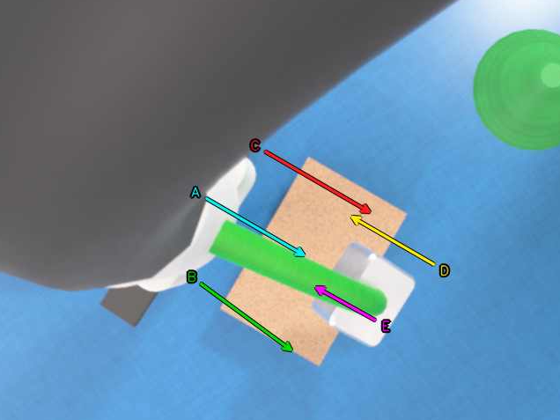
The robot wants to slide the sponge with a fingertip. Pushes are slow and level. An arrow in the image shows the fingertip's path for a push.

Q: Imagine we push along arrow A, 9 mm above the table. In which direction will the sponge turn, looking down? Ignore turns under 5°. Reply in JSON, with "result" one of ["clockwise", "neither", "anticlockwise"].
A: {"result": "neither"}

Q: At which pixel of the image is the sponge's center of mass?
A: (314, 260)

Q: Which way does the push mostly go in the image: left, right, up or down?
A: right

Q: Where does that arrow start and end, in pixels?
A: From (206, 198) to (303, 254)
